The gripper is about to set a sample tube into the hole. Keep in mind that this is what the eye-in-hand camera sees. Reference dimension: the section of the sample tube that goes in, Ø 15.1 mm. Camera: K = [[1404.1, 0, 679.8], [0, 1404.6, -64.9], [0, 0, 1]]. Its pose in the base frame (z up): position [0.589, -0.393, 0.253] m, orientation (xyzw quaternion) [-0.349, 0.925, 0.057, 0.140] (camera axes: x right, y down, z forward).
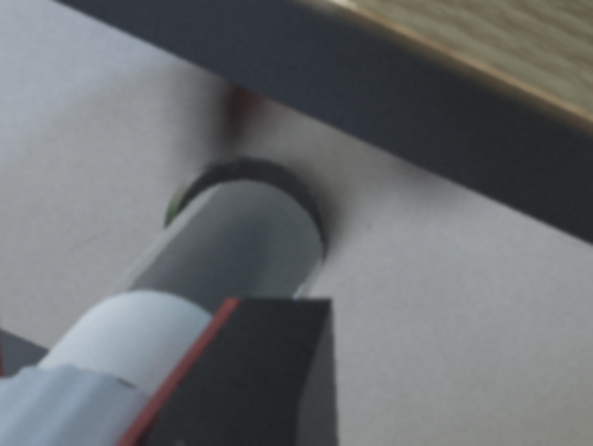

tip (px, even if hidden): (251, 246)
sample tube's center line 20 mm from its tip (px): (177, 342)
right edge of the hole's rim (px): (321, 235)
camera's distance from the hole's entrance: 15.6 cm
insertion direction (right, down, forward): [0.00, -0.16, 0.99]
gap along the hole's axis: 3 mm
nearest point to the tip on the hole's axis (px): (238, 245)
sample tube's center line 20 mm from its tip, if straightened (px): (183, 332)
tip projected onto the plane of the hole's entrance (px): (260, 236)
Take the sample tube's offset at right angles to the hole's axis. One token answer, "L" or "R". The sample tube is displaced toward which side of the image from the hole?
R
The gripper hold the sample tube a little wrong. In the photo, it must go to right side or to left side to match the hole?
Left side
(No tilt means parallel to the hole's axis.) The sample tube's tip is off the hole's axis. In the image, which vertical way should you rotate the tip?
Down
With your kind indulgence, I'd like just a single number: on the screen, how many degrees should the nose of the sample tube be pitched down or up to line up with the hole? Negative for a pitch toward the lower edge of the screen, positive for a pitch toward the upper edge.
-3°
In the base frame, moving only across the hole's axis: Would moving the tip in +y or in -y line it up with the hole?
+y
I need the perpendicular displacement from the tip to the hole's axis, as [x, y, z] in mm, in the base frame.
[1.0, 0.8, 0.4]
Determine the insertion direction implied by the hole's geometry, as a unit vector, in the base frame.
[0.32, 0.08, -0.94]
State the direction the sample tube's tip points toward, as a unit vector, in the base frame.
[0.33, 0.02, -0.94]
